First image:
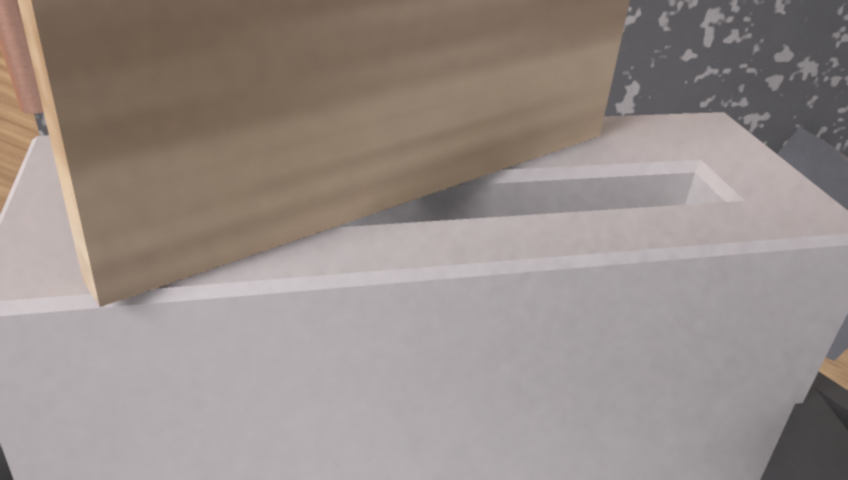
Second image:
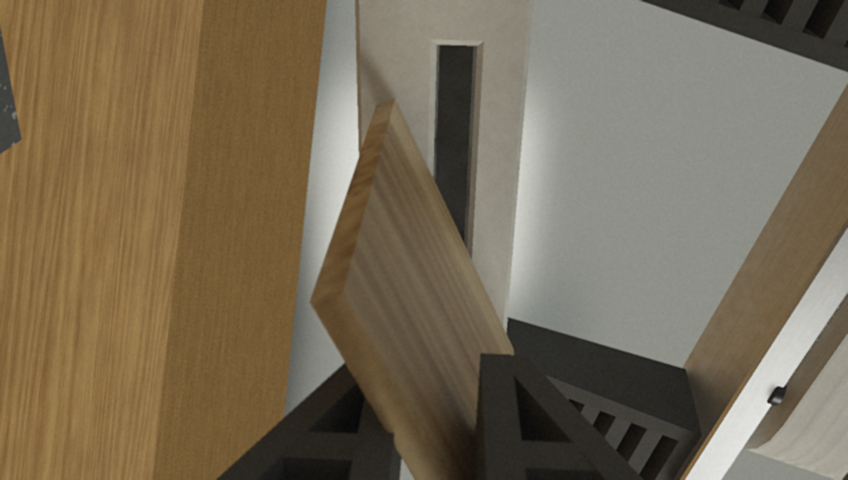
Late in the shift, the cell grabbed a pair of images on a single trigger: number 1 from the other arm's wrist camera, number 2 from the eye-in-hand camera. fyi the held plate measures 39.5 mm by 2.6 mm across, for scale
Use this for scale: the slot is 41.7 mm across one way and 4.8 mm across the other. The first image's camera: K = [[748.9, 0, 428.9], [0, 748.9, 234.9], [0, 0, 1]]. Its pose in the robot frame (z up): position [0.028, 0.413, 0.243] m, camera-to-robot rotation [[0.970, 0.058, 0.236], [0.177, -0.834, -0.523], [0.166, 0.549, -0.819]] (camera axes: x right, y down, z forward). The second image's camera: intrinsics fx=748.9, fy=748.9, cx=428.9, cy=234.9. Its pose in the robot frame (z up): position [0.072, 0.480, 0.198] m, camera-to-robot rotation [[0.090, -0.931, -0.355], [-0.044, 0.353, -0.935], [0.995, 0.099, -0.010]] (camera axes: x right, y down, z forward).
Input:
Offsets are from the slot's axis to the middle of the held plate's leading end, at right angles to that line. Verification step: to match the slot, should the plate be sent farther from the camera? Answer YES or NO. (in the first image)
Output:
YES

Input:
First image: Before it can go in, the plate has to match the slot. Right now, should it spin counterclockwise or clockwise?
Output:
clockwise

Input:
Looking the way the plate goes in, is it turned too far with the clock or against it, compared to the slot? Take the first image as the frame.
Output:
Against it

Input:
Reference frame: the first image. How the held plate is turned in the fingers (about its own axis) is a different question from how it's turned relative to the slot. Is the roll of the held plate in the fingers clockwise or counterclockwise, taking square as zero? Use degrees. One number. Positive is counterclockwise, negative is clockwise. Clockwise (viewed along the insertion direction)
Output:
+25

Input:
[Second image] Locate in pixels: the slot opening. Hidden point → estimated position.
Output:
[450, 208]

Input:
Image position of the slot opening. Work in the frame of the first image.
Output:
[447, 195]

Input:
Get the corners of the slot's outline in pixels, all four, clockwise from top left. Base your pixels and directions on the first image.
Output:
[130, 194], [697, 164], [731, 196], [122, 234]

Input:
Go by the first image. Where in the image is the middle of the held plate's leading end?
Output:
[391, 196]

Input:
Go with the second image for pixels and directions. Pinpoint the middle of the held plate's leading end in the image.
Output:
[449, 235]

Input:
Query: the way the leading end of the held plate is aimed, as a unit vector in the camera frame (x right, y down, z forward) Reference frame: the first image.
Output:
[-0.07, 0.83, 0.56]

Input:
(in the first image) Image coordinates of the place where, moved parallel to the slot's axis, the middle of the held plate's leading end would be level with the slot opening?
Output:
[391, 198]

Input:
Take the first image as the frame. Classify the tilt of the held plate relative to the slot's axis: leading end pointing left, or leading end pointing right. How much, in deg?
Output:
0°

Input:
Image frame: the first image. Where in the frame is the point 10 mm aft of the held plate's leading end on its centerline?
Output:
[399, 55]

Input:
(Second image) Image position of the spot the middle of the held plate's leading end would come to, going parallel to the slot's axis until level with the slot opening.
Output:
[449, 235]

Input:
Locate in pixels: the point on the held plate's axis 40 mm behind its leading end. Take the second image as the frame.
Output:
[443, 452]

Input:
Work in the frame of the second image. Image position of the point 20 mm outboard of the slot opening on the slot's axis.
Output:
[448, 288]

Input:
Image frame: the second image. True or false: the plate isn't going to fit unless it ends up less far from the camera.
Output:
True

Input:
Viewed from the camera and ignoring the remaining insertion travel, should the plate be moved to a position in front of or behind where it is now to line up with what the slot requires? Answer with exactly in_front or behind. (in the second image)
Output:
in_front
